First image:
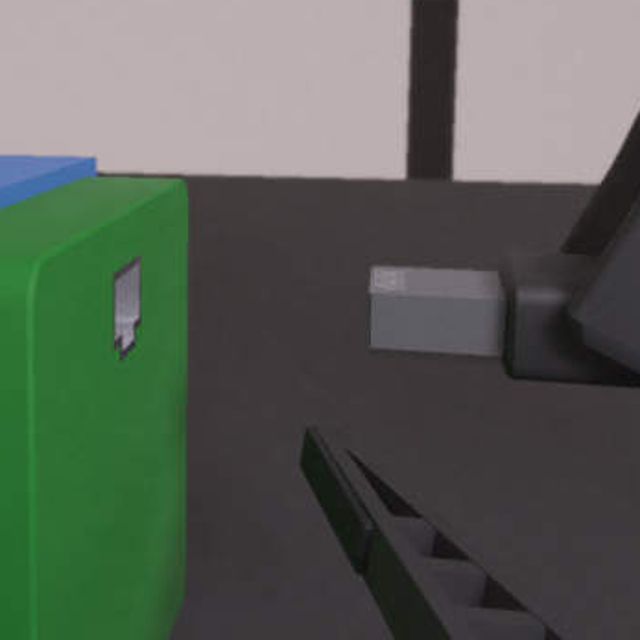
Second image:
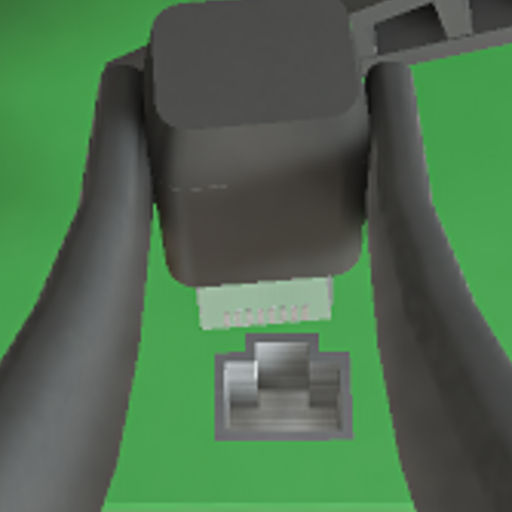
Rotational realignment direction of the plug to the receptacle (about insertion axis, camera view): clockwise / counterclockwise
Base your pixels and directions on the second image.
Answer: clockwise
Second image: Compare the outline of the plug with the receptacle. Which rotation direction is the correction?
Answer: Clockwise
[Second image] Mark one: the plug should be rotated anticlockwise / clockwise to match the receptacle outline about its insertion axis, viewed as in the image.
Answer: clockwise
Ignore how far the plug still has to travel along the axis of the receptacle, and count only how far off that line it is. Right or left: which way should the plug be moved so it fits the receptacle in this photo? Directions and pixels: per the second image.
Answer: right
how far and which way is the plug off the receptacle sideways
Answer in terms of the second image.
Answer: 2 mm left
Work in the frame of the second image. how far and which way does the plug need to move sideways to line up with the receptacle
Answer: 2 mm right
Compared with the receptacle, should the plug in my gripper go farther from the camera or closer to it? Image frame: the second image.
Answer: It should go farther from the camera.
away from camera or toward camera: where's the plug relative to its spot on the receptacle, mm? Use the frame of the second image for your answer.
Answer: toward camera, 1 mm
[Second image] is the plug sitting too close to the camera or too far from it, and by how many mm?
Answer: too close to the camera, 1 mm
